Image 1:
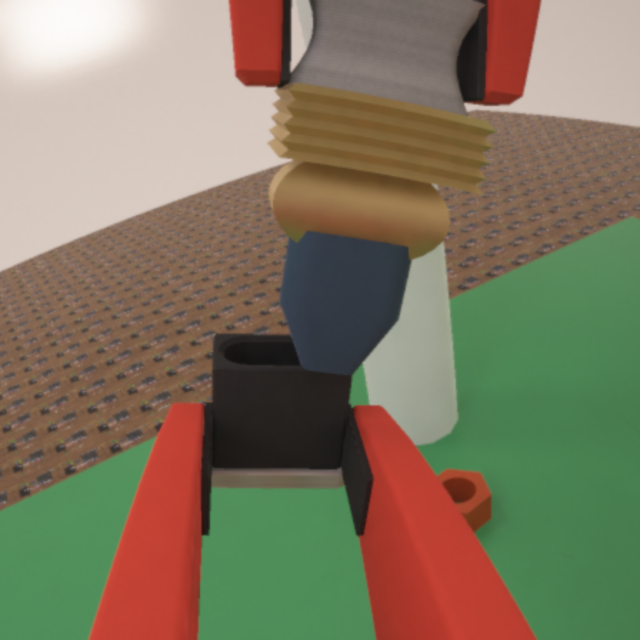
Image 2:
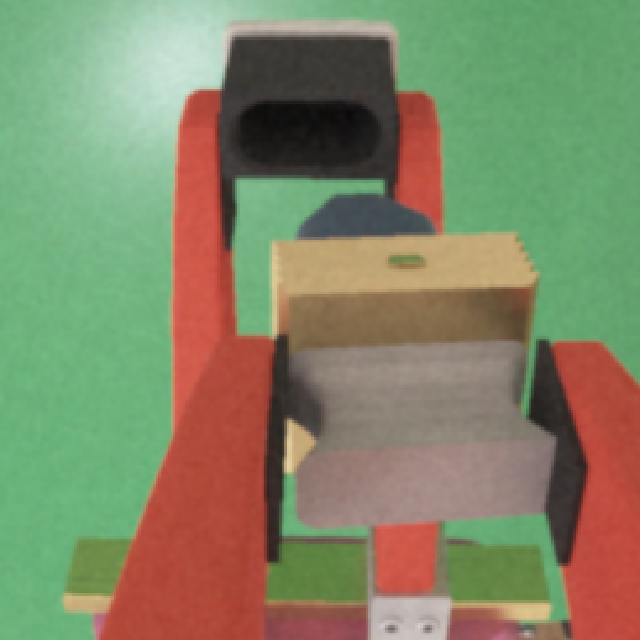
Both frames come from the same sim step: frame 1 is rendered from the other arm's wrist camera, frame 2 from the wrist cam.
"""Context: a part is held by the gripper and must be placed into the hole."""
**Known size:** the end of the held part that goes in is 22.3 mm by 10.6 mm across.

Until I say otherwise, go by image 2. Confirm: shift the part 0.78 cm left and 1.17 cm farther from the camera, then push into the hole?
No. That move goes the wrong way. Swing the part's tail end 6.3° left and 3.7° farther from the camera, pivoting on its tip. Move the part 0.78 cm left and 1.17 cm closer to the camera. Then guide it straight in.
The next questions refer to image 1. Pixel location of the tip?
(327, 367)
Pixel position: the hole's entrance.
(280, 350)
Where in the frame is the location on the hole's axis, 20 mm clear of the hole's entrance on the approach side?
(285, 256)
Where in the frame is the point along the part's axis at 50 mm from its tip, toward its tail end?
(376, 98)
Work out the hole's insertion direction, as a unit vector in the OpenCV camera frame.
[-0.01, 0.84, 0.55]
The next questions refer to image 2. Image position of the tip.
(356, 206)
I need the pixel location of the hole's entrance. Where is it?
(308, 136)
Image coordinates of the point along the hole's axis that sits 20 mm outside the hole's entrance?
(305, 198)
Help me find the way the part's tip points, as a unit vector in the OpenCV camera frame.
[-0.08, -0.59, 0.80]
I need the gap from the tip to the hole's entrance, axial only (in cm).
0.22 cm
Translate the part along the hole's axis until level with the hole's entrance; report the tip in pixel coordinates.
(356, 200)
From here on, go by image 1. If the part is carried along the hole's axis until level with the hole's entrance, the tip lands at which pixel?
(326, 378)
